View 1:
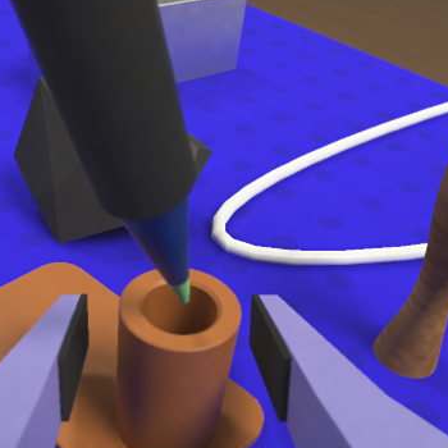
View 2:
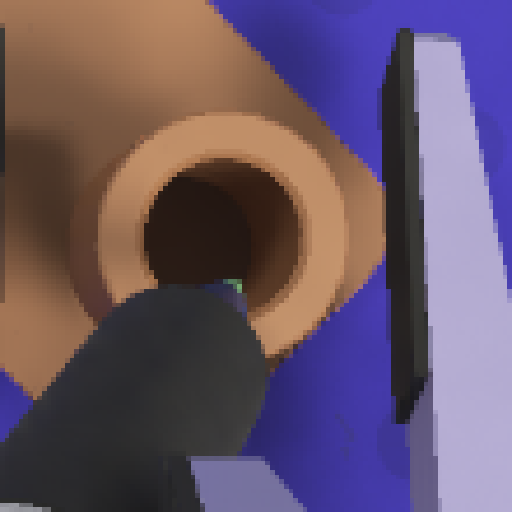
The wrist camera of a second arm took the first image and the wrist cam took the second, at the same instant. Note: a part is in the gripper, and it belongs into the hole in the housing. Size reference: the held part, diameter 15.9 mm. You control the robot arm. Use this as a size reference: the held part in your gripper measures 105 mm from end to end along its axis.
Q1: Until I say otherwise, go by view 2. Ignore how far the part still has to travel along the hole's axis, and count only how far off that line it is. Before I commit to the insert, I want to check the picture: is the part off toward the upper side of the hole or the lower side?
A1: It's off toward the lower side in the picture.
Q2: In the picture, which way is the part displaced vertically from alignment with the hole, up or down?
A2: Down
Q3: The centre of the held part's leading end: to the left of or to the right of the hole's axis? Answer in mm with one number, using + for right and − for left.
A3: 0.2
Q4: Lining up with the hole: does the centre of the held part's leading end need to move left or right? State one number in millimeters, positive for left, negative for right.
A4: 0.2
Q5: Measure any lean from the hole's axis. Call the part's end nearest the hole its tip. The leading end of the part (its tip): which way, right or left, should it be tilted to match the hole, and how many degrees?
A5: Left, 16°
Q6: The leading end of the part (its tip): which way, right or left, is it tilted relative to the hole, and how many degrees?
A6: Right, 16°
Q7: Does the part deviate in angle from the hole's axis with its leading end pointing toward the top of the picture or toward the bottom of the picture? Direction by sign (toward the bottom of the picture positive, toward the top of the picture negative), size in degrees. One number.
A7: -14
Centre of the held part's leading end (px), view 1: (185, 300)
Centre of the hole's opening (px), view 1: (180, 305)
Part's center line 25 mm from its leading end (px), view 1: (158, 219)
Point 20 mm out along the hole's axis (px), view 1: (190, 228)
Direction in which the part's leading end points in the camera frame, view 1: [0.22, 0.55, 0.81]
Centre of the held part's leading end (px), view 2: (233, 286)
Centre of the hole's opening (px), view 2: (223, 237)
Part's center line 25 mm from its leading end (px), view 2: (193, 347)
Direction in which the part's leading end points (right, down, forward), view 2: [0.25, -0.29, 0.92]
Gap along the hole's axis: 6.0 mm
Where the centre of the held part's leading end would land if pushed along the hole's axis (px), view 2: (225, 286)
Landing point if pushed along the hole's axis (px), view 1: (182, 321)
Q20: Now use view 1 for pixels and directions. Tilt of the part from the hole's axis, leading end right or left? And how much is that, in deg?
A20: Right, 14°
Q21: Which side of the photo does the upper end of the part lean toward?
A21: The left.
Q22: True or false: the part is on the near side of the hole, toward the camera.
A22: True
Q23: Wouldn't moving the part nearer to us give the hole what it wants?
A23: No
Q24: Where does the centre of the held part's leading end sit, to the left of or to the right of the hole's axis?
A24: Right
